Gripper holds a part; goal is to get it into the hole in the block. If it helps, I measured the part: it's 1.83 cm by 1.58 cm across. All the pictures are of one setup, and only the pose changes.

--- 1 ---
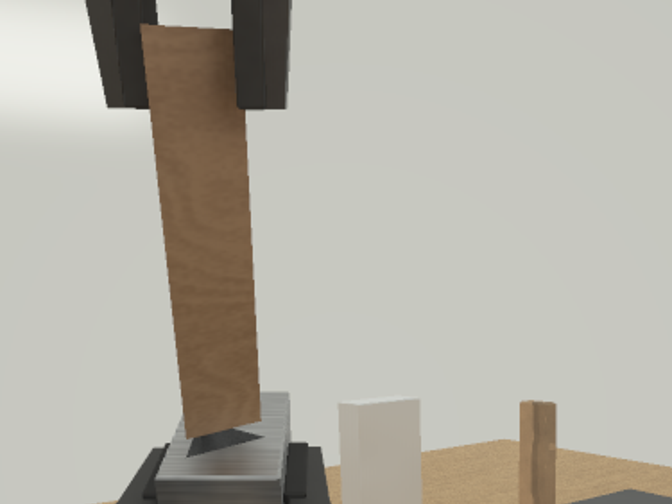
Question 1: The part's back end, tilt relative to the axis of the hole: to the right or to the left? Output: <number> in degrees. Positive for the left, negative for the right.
0
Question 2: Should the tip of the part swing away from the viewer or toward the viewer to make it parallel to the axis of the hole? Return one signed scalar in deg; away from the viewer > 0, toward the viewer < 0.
0

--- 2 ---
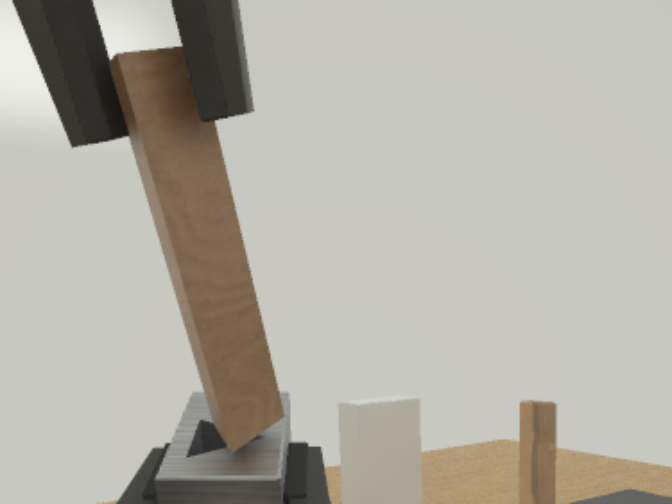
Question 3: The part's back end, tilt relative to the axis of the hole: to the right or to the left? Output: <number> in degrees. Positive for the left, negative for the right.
10

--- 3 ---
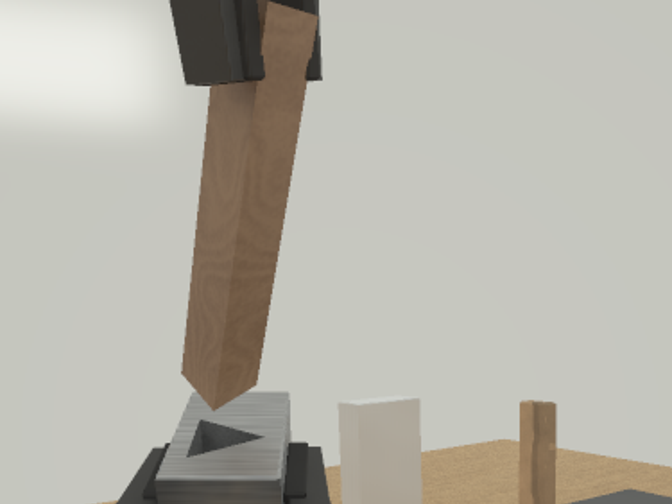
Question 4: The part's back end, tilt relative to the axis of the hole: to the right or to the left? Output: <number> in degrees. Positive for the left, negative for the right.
-11
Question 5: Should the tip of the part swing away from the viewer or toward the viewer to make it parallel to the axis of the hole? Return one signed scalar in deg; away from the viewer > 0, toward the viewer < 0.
-5

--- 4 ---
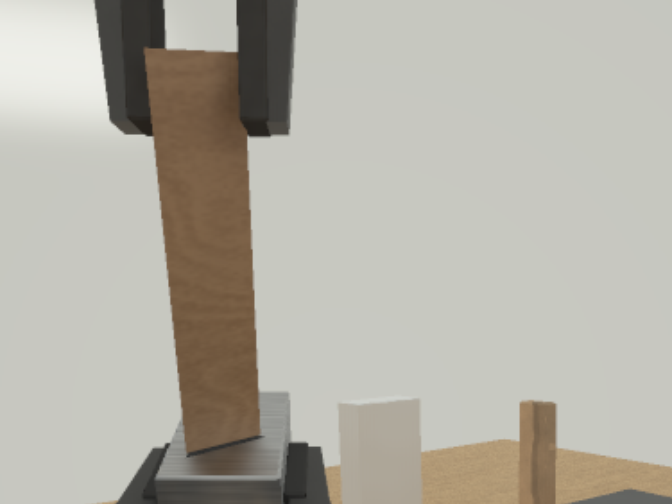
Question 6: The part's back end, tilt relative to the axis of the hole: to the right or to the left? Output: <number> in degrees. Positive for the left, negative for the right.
0
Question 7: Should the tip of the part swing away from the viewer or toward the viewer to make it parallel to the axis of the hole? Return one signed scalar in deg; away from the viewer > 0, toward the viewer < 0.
0
